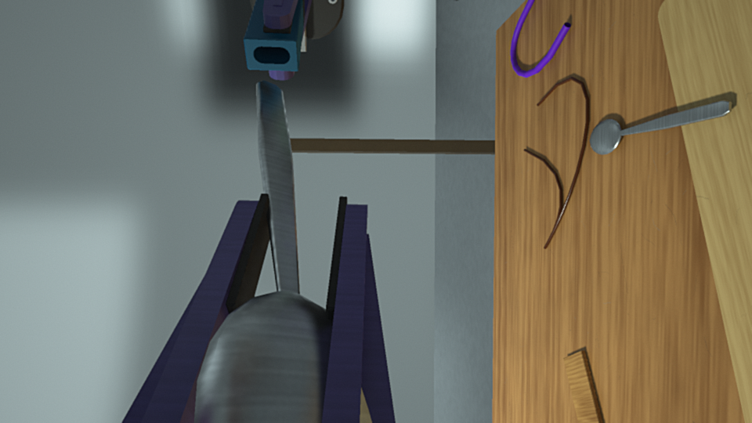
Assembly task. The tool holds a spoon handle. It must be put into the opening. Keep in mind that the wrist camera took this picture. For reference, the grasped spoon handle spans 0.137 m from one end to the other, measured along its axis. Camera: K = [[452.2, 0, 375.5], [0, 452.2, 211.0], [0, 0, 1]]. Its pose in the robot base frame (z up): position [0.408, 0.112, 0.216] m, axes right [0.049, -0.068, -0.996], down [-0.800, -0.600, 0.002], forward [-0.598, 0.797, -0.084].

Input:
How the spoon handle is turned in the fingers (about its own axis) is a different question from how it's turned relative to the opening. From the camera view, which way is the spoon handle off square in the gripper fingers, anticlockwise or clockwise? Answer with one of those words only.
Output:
clockwise
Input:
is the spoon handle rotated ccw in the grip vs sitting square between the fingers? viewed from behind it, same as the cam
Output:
no
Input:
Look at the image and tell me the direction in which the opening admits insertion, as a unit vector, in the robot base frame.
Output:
[0.15, 0.99, 0.00]
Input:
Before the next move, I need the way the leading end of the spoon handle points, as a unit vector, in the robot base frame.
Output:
[0.01, 0.99, 0.15]
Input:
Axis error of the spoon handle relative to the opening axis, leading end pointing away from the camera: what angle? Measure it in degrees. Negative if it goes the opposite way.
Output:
+10
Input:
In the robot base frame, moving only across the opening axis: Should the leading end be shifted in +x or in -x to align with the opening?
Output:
+x
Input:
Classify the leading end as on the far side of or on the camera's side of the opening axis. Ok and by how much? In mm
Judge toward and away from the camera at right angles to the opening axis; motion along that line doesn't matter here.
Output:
Far side, 4.0 mm
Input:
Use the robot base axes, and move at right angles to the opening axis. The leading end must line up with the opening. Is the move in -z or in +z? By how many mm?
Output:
0.0 mm
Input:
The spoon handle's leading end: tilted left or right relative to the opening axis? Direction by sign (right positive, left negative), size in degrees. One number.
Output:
-6
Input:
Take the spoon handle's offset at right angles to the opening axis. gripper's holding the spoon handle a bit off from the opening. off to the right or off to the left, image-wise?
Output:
to the right
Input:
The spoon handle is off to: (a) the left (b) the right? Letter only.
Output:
b
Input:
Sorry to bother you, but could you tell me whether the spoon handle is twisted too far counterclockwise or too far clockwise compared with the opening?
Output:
Clockwise
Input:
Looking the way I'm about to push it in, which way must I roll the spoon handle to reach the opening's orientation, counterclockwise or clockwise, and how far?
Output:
Counterclockwise, 24°.
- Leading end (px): (269, 84)
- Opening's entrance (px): (271, 55)
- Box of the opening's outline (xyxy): [253, 46, 290, 64]
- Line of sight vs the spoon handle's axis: 22°
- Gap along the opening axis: 12.5 mm
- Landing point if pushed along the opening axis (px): (272, 66)
